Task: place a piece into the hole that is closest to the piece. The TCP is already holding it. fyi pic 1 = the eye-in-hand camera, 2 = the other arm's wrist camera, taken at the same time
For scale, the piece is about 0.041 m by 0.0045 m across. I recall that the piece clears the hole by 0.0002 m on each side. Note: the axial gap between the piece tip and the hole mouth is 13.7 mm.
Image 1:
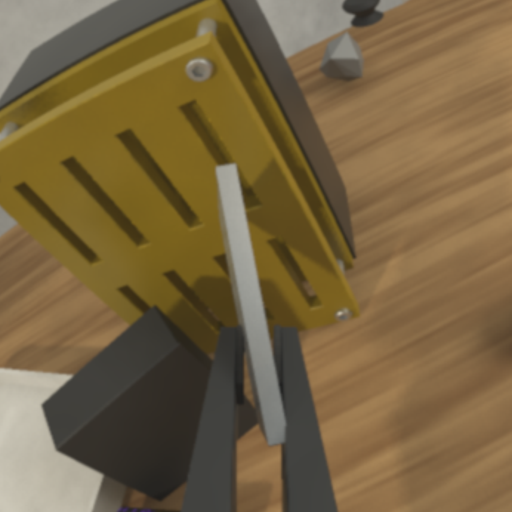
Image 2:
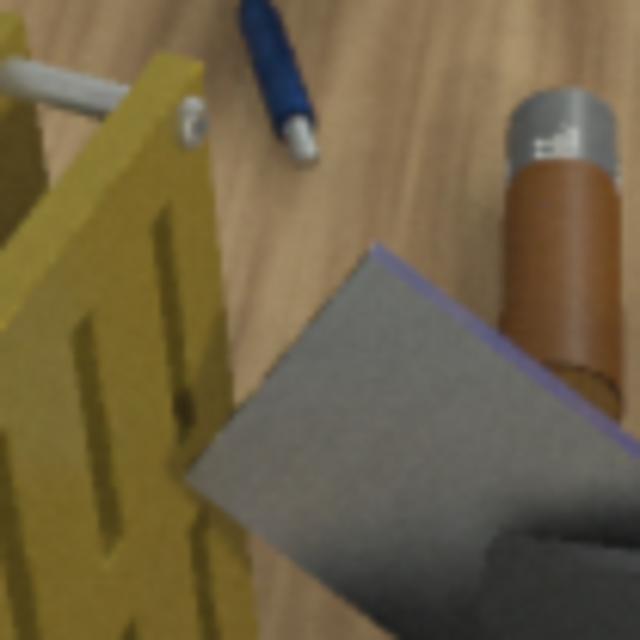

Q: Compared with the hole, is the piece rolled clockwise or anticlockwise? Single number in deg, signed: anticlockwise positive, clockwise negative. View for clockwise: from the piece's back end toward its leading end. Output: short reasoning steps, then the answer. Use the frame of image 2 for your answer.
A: Across its leading end, its midline runs from (186, 469) to (371, 246)
Matched to the hole, that would run from (212, 431) to (348, 283)
So it's rolled about 24° clockwise
Answer: -24
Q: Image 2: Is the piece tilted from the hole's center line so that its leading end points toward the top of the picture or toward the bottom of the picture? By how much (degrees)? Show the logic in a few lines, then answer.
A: Leading end at (277, 360)
30 mm back along its center line: (466, 504)
If it were straight, that would be at (499, 425)
The difference has a component of 86.6 px toward the bottom of the picture
At about 8.15 px/mm, that's 86.6 / 8.15 = 10.6 mm
Its back end leans asin(10.6 / 30) = 21° that way, so its leading end points toward the top of the picture
Answer: Up, 21°
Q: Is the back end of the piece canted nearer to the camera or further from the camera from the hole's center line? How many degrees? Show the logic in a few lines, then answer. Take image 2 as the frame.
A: If it were straight, the piece would be seen about 70° from end-on
It's seen about 94° from end-on
Its back end leans 94 - 70 = 24° further from the camera, so its leading end points nearer to the camera
Answer: Further, 24°
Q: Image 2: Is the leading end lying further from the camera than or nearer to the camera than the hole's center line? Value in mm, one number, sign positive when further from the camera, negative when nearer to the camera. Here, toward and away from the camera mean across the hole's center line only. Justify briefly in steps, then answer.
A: Image 2: leading end at (277, 360), hole at (175, 331)
Image 1: leading end at (226, 193), hole at (223, 159)
Let g be the gap along the axis, d the offset away from image 2's camera, and s the offset downward in image 2
s ≈ -0.1 mm
In image 2 it looks 13.2 mm out along the axis: 0.93 g + 0.37 d = 13.2
In image 1 it looks 1.4 mm across the axis (right is positive): 0.94 d - 0.34 s = 1.4
Solving: g = 13.6 mm, d = 1.5 mm
Answer: +1.5
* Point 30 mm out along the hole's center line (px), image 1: (217, 237)
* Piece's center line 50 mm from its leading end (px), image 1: (262, 384)
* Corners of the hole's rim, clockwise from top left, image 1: (178, 107), (195, 100), (261, 205), (247, 210)
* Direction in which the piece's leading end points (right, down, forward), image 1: [-0.19, -0.98, 0.06]
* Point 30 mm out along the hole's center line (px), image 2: (393, 395)
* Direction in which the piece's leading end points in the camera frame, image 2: [-0.79, -0.61, -0.02]
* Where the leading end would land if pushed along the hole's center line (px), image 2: (180, 331)
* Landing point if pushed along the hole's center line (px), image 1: (228, 161)
